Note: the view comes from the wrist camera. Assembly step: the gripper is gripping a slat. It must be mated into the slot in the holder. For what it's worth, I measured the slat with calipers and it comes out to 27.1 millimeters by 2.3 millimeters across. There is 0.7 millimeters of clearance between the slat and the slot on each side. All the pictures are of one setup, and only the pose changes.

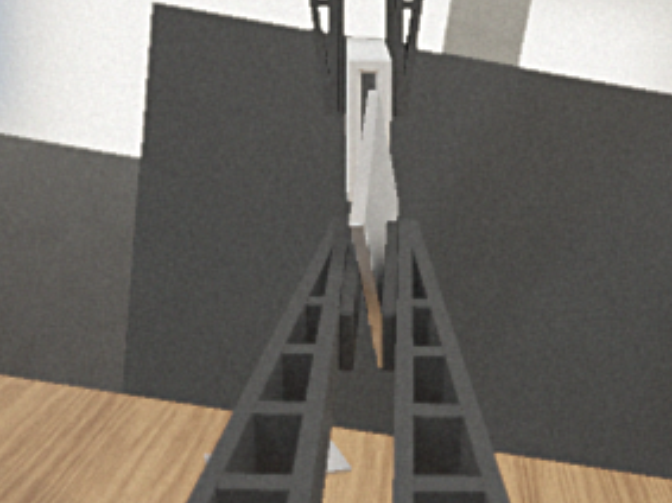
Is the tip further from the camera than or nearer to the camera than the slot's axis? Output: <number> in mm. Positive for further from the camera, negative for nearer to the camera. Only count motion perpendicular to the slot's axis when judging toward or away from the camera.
+2
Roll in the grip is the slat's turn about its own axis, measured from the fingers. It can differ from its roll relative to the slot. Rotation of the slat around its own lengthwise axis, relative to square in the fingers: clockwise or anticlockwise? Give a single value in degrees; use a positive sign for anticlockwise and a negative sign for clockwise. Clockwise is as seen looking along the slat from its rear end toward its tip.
+10
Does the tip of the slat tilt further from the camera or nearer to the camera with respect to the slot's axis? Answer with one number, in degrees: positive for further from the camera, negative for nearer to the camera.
-4
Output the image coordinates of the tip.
(383, 146)
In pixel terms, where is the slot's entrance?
(368, 132)
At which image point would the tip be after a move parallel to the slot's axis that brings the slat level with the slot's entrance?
(381, 137)
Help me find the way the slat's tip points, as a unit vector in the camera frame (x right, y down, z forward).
[-0.04, -0.47, 0.88]

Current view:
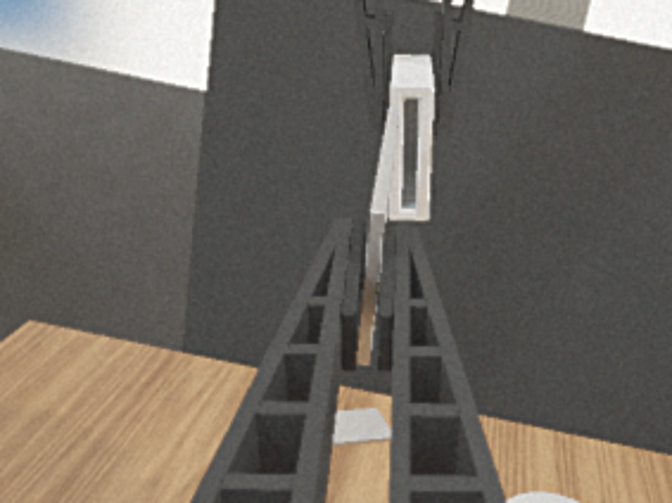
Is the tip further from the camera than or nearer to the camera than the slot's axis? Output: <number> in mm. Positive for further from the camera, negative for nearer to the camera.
-1
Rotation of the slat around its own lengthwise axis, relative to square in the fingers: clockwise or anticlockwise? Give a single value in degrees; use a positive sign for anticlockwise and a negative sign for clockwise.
-5
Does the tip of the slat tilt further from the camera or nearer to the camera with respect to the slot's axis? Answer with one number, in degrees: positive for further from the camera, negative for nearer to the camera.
+4
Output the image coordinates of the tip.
(388, 163)
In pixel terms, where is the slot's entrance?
(410, 156)
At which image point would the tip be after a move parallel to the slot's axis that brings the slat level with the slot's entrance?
(389, 151)
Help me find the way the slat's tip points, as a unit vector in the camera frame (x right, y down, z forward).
[-0.02, -0.39, 0.92]

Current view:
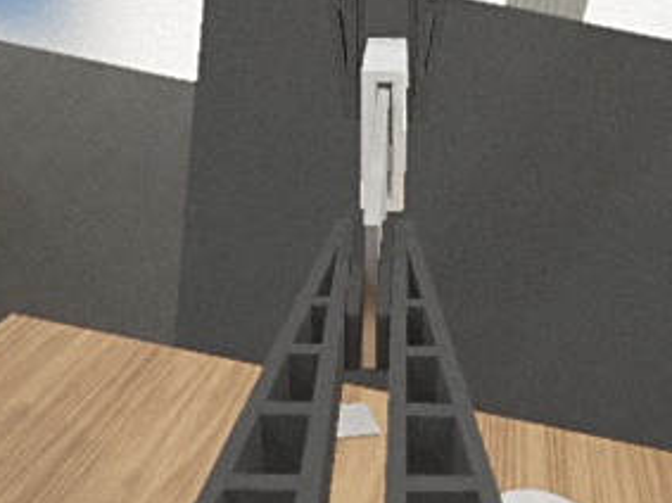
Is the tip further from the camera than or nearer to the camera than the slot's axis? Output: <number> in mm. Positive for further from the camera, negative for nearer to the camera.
0
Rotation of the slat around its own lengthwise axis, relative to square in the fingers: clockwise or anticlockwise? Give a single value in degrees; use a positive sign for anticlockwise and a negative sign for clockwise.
0
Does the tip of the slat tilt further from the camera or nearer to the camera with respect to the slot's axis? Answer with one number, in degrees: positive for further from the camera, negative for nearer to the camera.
0
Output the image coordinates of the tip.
(383, 146)
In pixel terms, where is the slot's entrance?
(383, 143)
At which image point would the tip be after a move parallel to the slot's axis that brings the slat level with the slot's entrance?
(383, 143)
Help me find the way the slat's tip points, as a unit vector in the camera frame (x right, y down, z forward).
[-0.04, -0.47, 0.88]

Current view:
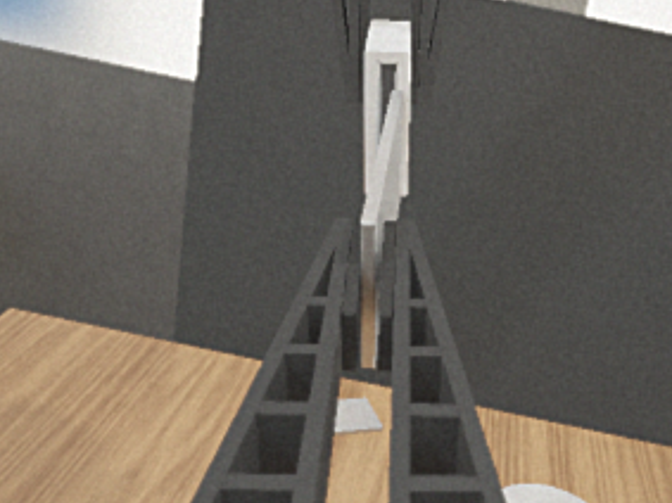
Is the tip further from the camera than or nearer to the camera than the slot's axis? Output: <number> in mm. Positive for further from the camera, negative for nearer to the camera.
+5
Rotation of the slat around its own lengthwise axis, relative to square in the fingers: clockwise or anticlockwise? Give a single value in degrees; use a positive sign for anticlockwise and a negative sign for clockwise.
0
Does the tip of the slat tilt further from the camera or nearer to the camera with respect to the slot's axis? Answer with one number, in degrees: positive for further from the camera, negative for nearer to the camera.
0
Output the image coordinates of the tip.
(396, 147)
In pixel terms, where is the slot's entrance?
(386, 126)
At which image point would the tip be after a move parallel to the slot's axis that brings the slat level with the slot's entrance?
(396, 146)
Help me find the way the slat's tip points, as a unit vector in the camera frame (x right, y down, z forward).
[0.02, -0.47, 0.88]

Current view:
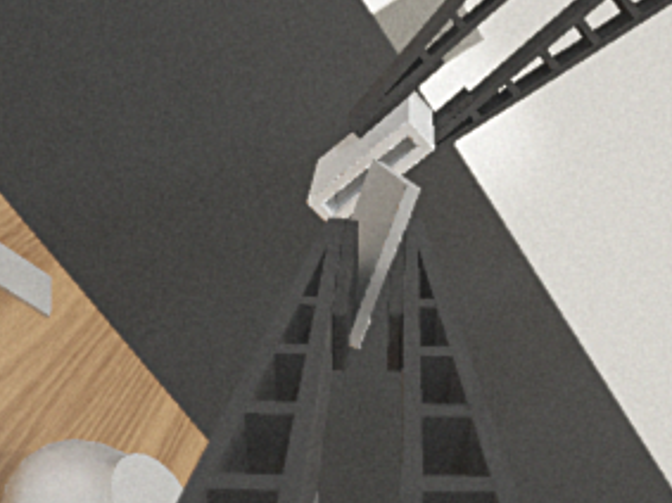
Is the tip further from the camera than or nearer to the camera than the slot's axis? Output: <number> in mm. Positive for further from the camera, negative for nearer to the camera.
+2
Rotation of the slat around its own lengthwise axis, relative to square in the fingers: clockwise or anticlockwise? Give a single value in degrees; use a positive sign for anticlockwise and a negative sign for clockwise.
-19
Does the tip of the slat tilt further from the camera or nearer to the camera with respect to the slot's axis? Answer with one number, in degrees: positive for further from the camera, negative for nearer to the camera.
+20
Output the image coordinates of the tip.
(357, 214)
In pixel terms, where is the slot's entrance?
(369, 176)
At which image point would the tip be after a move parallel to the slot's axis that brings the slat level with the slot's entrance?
(361, 183)
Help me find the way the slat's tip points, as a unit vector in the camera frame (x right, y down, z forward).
[-0.16, -0.16, 0.97]

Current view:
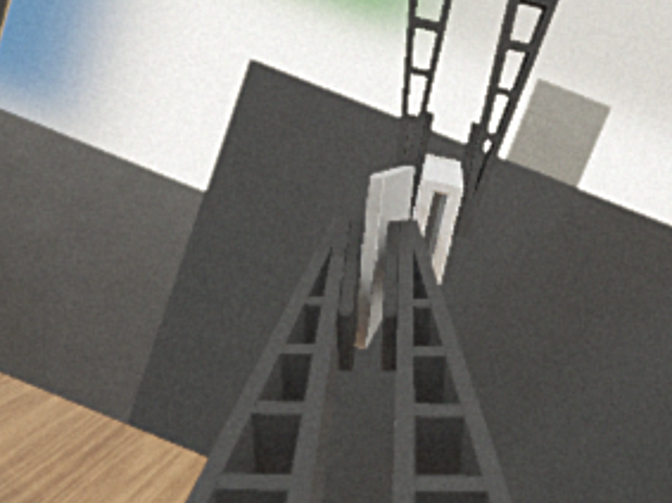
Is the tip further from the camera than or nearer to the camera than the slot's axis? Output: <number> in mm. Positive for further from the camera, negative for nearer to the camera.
-8
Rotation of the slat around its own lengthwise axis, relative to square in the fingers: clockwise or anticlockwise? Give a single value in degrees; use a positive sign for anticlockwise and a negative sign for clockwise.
-5
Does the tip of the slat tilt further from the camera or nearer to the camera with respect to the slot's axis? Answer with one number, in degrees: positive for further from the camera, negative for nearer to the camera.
+11
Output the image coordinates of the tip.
(403, 223)
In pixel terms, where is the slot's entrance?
(428, 248)
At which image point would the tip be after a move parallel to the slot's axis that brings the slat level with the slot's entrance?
(405, 213)
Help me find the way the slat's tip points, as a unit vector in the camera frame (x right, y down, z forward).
[0.03, -0.12, 0.99]

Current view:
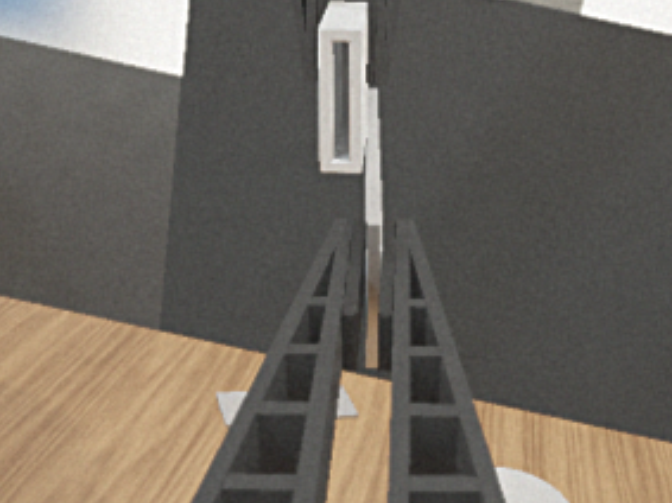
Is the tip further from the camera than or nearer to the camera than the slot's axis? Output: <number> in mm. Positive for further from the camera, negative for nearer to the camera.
+6
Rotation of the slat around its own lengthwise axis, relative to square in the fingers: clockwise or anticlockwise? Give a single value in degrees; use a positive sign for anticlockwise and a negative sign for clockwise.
0
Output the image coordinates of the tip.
(371, 146)
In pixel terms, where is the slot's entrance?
(340, 103)
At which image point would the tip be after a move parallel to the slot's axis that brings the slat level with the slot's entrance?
(372, 135)
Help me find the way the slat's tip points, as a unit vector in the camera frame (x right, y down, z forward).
[-0.08, -0.47, 0.88]

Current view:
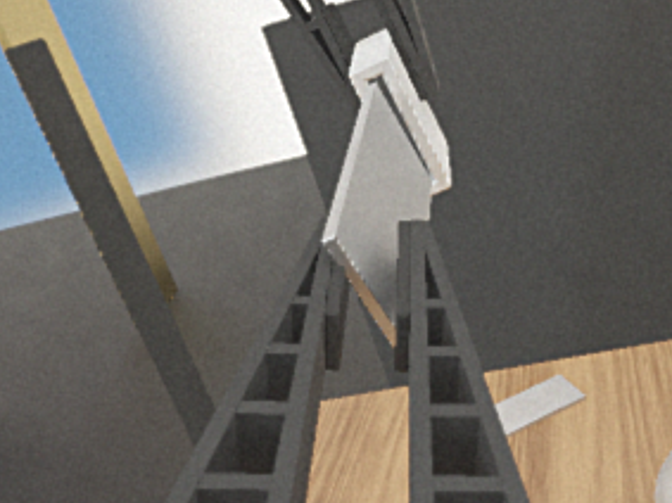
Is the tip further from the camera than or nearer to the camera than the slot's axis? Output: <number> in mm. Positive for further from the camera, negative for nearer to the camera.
-1
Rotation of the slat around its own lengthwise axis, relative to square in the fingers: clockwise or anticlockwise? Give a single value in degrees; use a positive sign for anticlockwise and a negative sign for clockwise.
+30
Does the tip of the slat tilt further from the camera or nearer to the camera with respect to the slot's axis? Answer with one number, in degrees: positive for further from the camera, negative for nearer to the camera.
-3
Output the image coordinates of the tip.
(400, 135)
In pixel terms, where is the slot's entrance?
(401, 133)
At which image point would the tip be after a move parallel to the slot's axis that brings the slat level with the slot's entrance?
(400, 131)
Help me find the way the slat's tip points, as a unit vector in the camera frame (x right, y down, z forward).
[0.02, -0.52, 0.85]
